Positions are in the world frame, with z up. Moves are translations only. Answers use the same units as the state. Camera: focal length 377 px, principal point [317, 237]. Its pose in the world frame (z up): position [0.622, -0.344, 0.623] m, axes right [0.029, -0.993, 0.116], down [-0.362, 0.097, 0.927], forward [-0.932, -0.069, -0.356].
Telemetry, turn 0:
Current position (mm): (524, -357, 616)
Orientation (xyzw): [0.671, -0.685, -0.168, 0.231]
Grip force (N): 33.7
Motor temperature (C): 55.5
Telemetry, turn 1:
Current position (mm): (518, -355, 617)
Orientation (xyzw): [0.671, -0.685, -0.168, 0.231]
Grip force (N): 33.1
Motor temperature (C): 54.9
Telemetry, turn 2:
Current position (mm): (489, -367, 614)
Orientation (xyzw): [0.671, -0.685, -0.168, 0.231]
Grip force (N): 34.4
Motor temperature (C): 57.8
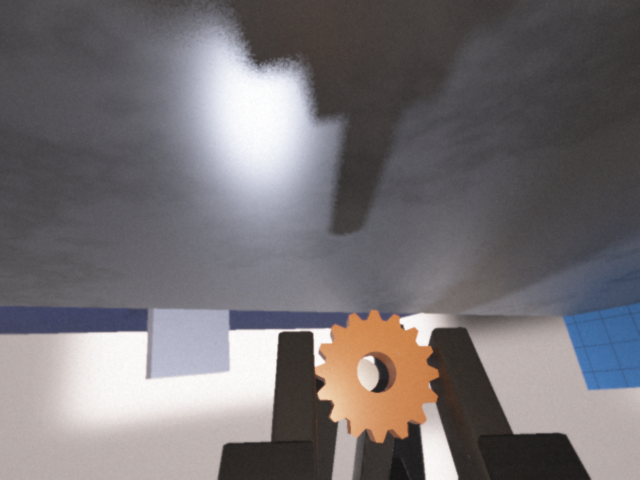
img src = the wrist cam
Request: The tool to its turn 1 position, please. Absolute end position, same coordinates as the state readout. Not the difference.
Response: (518, -355, 617)

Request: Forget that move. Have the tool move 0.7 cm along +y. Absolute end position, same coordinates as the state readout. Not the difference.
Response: (489, -360, 614)

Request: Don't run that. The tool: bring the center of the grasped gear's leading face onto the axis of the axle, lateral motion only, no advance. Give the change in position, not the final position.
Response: (0, 3, -1)
